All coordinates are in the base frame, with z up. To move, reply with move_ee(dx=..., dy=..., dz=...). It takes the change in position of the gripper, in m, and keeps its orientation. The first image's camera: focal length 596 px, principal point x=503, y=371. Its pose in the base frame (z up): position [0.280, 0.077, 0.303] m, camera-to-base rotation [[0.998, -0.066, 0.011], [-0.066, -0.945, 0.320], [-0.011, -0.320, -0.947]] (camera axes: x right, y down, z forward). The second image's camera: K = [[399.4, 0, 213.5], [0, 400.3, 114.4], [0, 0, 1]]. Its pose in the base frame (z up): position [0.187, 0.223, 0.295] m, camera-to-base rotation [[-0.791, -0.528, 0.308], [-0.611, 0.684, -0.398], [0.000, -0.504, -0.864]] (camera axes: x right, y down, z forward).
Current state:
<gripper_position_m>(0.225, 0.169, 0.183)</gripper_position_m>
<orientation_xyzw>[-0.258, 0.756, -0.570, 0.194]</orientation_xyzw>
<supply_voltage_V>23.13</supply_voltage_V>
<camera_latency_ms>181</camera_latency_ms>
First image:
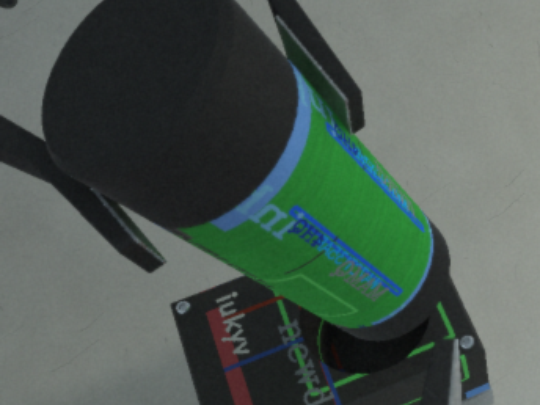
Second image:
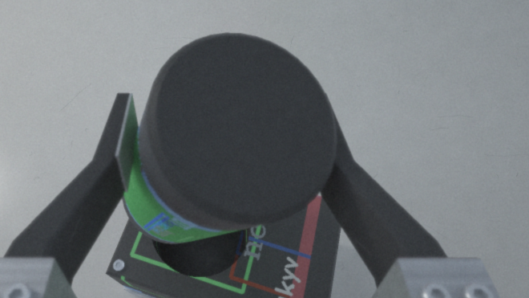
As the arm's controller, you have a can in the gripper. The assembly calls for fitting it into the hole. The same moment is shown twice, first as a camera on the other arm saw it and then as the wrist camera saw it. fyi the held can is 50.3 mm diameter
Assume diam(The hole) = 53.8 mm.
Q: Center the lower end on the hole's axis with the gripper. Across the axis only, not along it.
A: move_ee(dx=-0.015, dy=0.000, dz=0.000)

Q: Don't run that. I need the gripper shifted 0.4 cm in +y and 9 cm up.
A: move_ee(dx=0.000, dy=0.004, dz=0.090)
